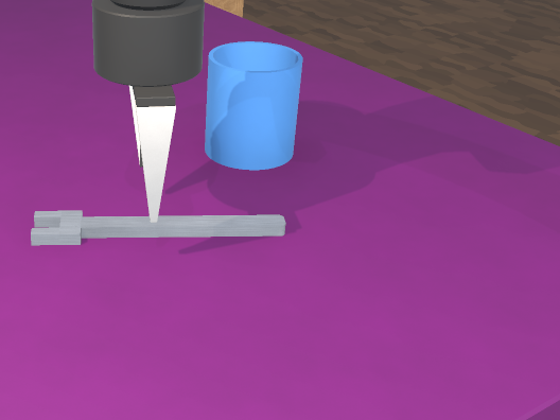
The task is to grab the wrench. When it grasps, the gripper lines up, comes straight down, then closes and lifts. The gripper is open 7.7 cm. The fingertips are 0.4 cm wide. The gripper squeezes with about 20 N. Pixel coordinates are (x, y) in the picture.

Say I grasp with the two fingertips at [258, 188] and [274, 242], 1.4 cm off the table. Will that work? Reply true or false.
false
